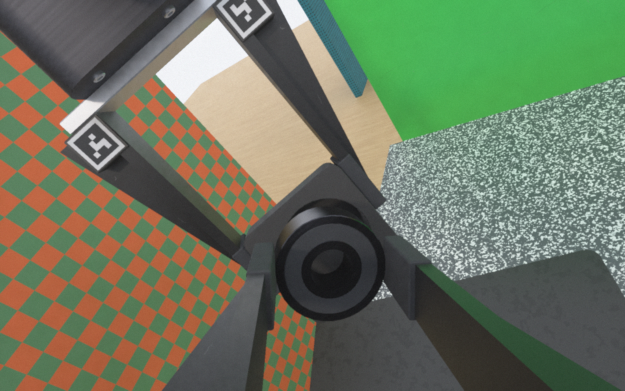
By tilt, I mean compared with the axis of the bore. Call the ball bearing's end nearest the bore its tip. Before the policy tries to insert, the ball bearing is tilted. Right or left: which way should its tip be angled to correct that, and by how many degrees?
Right, 3 degrees

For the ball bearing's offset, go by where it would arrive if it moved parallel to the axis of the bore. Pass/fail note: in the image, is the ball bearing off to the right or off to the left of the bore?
Off to the left

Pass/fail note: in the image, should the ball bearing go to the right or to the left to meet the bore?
To the right

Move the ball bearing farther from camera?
Yes

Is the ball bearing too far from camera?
No

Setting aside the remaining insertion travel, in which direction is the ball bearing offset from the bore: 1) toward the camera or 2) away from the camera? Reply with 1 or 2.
1
